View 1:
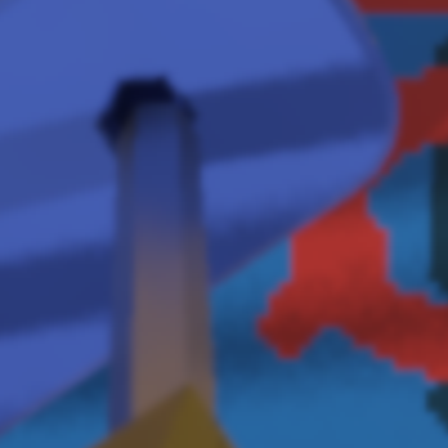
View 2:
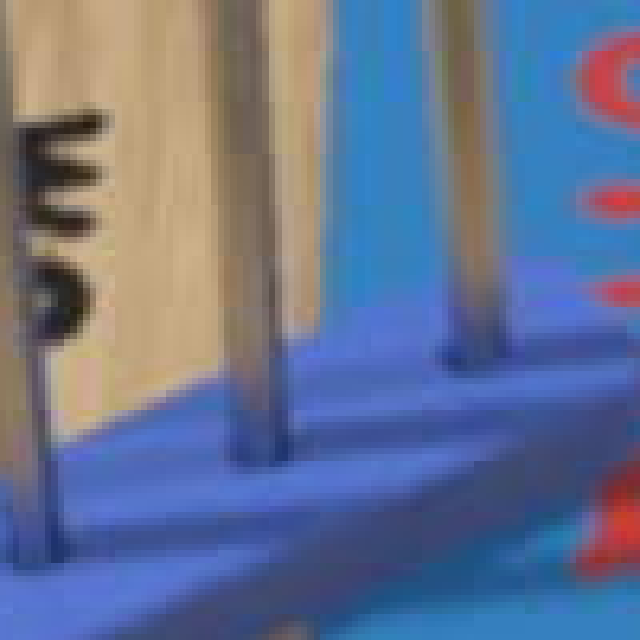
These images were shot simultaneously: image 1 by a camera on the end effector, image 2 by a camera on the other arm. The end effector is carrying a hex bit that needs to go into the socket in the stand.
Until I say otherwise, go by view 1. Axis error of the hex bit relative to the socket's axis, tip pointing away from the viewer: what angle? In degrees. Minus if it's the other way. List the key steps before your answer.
If it were straight, the hex bit would be seen about 20° from end-on
It's seen about 21° from end-on
Its tail end leans 21 - 20 = 1° away from the viewer, so its tip points toward the viewer
So: -1

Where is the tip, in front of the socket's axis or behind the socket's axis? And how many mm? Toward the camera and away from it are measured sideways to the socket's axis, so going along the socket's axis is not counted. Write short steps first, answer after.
View 1: tip at (158, 137), socket at (146, 120)
View 2: tip at (480, 357), socket at (471, 353)
Let g be the gap along the axis, d the offset away from view 1's camera, and s the offset to the right in view 1
s ≈ 0.5 mm
In view 1 it looks 1.1 mm out along the axis: 0.33 g + 0.94 d - 0.01 s = 1.1
In view 2 it looks -0.4 mm out along the axis: 0.76 g - 0.63 d + 0.13 s = -0.4
Solving: g = 0.3 mm, d = 1.1 mm
So: behind, 1.1 mm

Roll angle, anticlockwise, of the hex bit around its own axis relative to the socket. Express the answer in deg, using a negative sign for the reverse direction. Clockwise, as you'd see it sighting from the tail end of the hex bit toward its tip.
0
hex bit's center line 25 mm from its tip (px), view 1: (160, 331)
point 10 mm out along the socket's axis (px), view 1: (156, 182)
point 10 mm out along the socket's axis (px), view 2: (471, 259)
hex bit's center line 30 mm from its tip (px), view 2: (458, 68)
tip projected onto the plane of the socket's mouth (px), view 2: (480, 360)
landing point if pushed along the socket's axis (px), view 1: (158, 135)

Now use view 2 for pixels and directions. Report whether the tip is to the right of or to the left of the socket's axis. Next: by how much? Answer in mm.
right, 0.7 mm

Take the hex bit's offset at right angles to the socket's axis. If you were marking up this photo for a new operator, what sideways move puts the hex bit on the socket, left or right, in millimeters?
Left, 0.7 mm
